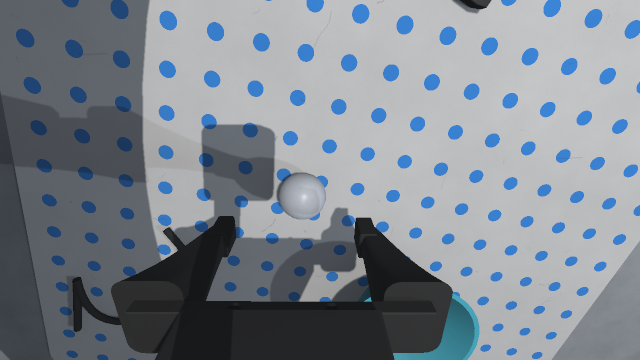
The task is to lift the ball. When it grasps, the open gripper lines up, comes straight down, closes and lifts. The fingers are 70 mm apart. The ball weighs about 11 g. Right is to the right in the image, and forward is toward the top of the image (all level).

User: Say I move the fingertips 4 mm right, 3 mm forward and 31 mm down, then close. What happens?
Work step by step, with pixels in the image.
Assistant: Open fingertips: [252, 199] and [355, 200]
Their height above the table: 18 mm
Way in: clear.
The fingers overlap it by 14 mm from their tips.
Width at the pads: 30 mm
Once gripped, the pads press on it about 10° from head-on.
Weight: about 11 g
Center of mass: [302, 195], 2 mm horizontally from the middle of where it's gripped
The pads can hold that.
Answer: It's held firmly, and lifts cleanly.
